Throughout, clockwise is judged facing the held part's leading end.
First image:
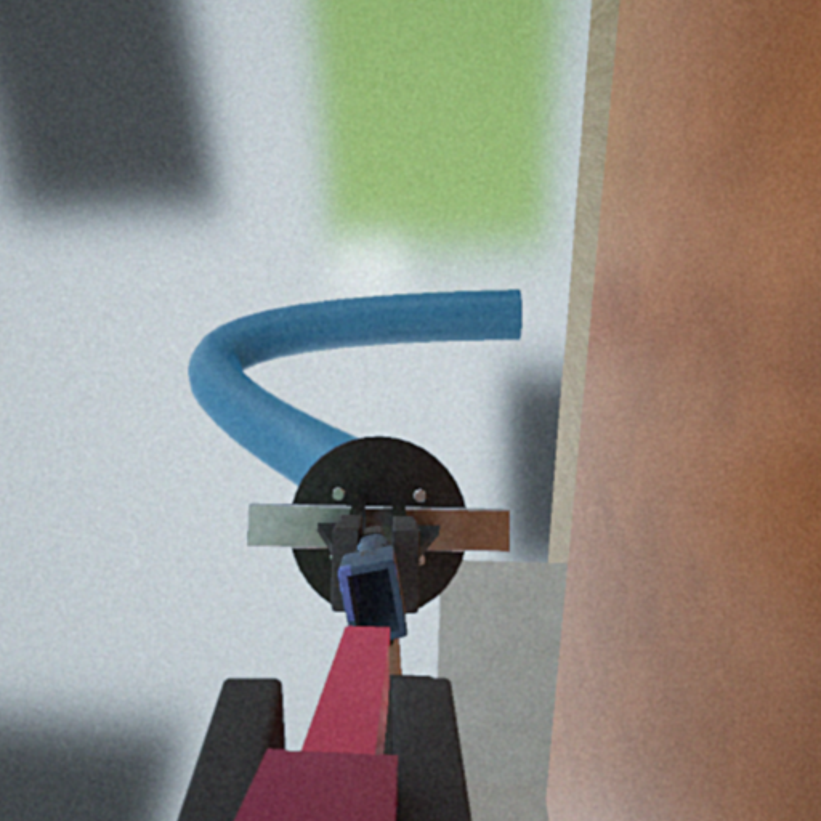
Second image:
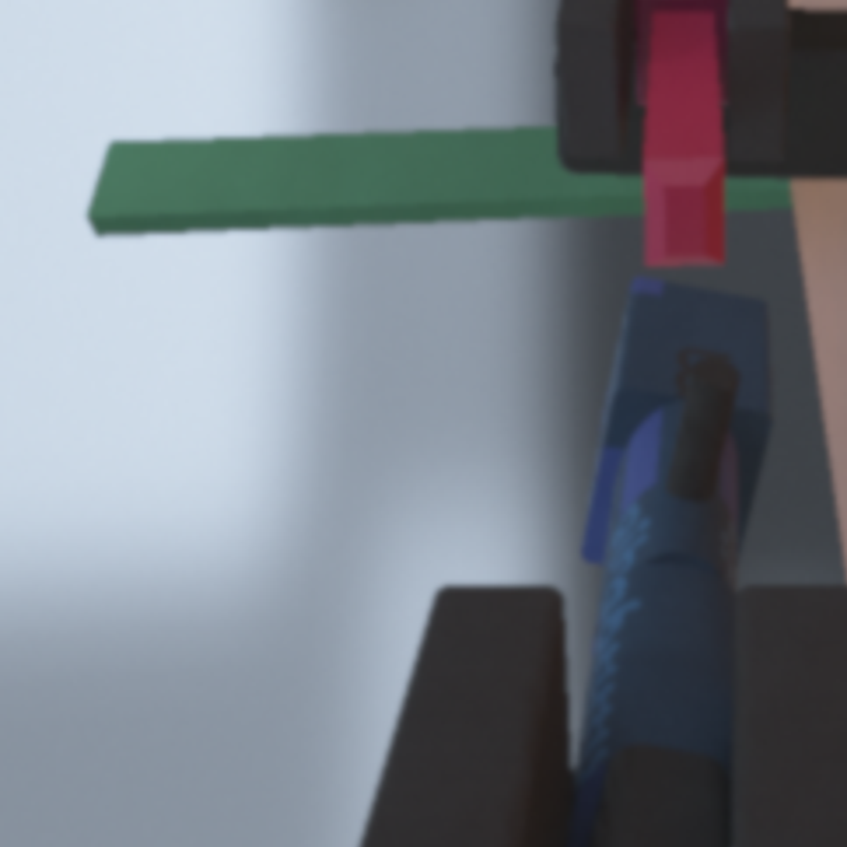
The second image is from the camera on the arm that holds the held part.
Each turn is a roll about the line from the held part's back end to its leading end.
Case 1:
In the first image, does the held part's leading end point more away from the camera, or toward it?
Toward

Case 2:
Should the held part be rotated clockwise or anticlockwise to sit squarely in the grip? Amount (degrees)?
12 deg clockwise

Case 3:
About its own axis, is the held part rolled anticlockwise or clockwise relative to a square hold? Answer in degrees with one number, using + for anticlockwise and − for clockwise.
12
